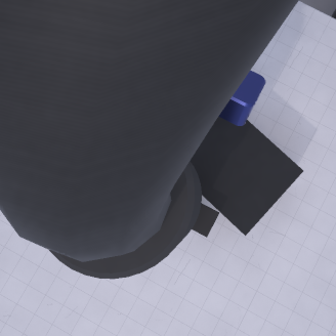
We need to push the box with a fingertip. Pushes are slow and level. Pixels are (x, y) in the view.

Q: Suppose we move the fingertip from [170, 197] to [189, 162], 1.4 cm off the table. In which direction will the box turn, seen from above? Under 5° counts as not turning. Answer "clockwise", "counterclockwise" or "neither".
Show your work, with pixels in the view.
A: In the view, it goes mostly up.
The center of mass is at [230, 165].
The push's line passes left of the center of mass.
Pushing up, left of the center of mass, turns it clockwise.
Answer: clockwise
